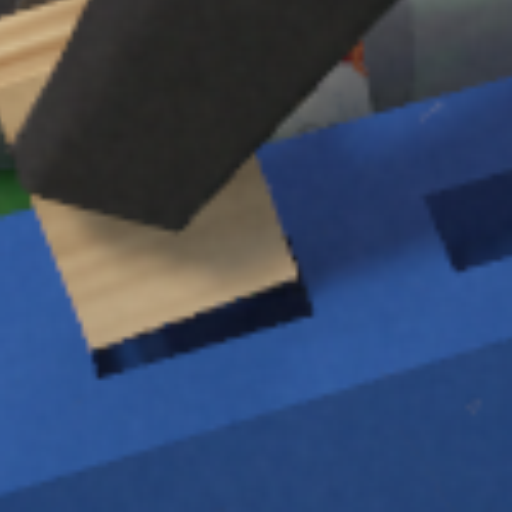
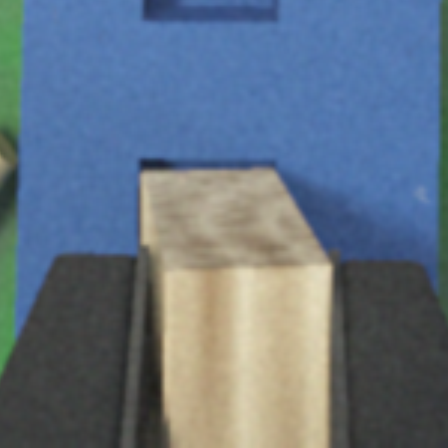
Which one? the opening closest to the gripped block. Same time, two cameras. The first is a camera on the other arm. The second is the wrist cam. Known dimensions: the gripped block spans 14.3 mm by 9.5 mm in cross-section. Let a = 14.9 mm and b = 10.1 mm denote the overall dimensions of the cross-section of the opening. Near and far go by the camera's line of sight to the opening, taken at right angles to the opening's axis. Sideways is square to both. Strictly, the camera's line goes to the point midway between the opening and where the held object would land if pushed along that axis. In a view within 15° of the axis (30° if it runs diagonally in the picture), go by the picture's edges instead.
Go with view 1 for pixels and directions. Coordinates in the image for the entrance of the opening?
(195, 304)
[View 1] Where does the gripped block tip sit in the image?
(187, 282)
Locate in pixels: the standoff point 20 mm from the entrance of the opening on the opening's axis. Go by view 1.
(133, 72)
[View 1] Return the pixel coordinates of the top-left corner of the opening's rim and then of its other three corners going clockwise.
(77, 294), (287, 234), (315, 314), (96, 379)
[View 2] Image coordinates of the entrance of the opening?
(205, 263)
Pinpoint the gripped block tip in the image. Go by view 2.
(206, 273)
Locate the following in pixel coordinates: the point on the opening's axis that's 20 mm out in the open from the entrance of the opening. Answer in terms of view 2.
(211, 404)
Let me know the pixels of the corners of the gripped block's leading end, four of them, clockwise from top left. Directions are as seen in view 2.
(142, 170), (272, 167), (270, 375), (138, 381)
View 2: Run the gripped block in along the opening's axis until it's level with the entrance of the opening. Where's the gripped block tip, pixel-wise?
(205, 261)
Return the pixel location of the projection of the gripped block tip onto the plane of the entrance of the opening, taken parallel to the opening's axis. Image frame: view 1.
(193, 305)
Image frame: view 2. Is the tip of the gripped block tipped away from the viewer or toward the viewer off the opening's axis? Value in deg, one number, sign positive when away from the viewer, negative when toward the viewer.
4
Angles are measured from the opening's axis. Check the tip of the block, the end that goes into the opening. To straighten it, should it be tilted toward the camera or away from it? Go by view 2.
Toward the camera
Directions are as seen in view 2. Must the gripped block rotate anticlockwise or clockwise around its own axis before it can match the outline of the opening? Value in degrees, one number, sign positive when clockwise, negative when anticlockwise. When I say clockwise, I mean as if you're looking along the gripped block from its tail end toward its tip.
0
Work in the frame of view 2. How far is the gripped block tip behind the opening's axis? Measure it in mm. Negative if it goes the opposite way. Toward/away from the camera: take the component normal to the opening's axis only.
-0.1
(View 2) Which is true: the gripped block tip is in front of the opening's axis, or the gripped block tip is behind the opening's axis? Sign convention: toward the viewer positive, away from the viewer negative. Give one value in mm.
0.1
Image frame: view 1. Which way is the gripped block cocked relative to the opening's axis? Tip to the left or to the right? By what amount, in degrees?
4 degrees right
